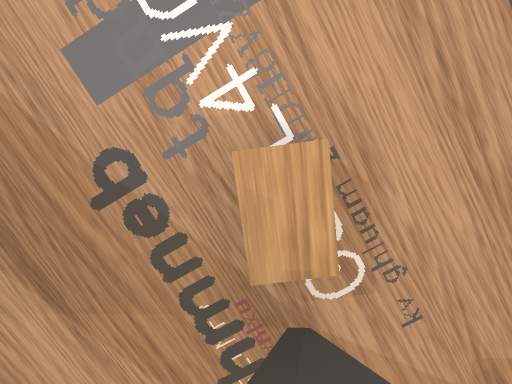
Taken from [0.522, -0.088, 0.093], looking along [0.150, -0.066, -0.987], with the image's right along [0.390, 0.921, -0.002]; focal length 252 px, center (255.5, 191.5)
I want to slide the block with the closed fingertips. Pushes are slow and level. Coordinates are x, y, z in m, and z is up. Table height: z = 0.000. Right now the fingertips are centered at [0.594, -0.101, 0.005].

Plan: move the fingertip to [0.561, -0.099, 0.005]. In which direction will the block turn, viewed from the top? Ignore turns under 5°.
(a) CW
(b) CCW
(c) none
a

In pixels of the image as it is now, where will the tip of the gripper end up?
[269, 259]

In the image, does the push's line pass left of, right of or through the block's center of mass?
Left of it
